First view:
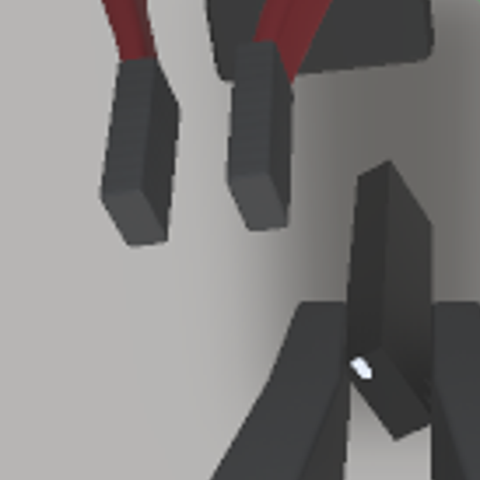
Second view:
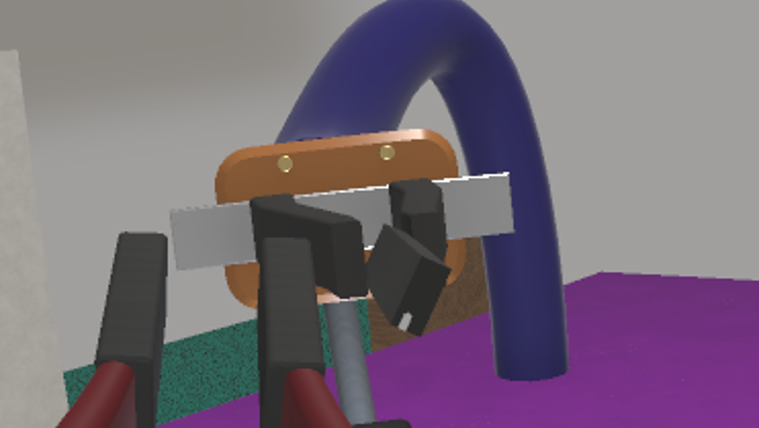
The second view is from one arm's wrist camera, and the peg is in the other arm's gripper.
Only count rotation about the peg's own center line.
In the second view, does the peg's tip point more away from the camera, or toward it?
toward

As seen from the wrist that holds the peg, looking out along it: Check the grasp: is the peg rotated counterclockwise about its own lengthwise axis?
yes
